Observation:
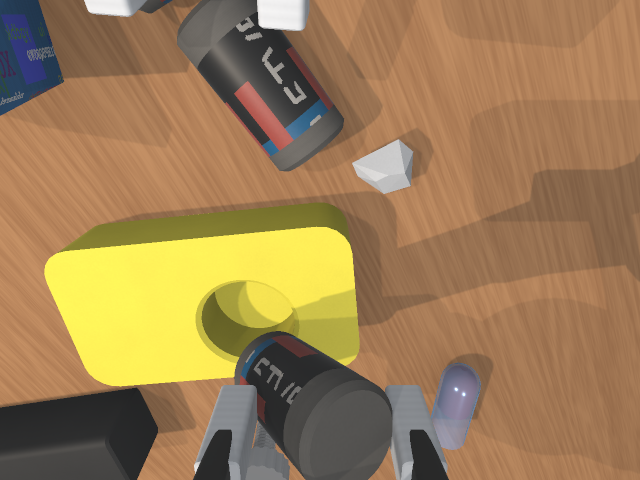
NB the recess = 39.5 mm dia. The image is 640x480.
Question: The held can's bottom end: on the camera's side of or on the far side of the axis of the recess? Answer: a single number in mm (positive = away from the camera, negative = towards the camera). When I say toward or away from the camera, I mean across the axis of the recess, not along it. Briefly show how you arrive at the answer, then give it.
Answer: Leading end at (270, 368), recess at (247, 324)
Gap along the axis ≈ 15.5 mm
Pushed straight in, it lands at (275, 343)
Its miss has a component of 12.5 px away from the camera
Scale that way ≈ 1.91 px/mm
Offset = 12.5 / 1.91 = 6.5 mm
So: 6.5
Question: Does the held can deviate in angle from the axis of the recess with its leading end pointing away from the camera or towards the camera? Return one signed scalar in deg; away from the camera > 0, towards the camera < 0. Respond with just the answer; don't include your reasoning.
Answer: 27
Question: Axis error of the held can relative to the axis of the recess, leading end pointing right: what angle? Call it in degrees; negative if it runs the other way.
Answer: -24
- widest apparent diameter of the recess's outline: 95 px
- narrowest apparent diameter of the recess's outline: 76 px
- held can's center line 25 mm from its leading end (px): (299, 393)
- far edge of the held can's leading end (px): (269, 402)
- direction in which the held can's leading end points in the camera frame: [-0.50, -0.04, 0.86]
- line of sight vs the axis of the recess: 38 degrees
